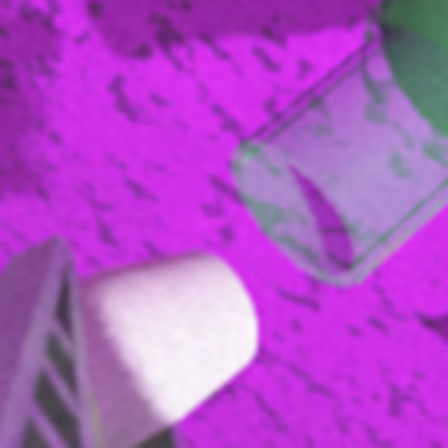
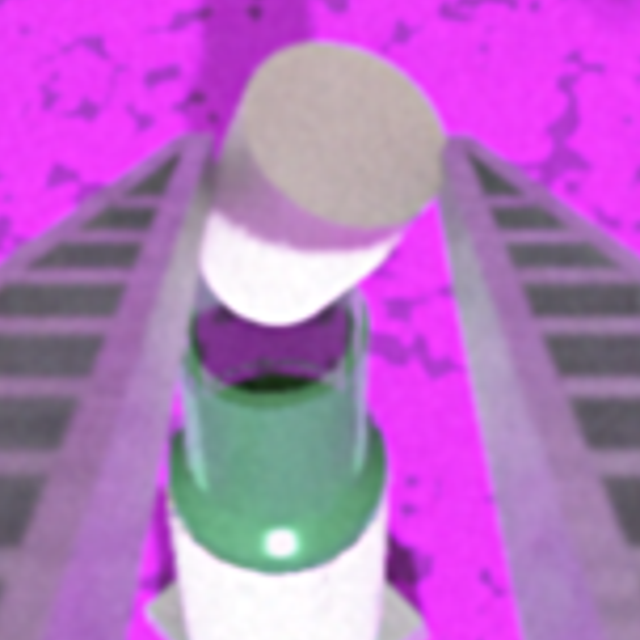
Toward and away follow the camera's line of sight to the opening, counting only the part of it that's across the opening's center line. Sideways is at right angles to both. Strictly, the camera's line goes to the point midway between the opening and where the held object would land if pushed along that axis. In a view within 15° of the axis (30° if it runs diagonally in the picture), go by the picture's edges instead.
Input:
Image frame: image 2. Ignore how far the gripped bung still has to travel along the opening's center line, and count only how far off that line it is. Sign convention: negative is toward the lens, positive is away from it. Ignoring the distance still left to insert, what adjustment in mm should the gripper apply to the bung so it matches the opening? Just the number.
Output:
5

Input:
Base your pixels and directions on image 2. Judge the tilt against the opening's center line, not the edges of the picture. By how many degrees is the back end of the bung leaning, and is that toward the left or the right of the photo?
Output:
18.8°, toward the right.

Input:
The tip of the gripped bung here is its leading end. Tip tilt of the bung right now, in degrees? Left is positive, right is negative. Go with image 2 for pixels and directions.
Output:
+18.8°

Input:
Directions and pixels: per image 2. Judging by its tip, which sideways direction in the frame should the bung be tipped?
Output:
Right

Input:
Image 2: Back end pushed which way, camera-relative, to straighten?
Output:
Away from the camera.

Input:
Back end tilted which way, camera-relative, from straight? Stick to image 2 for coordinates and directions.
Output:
Toward the camera.
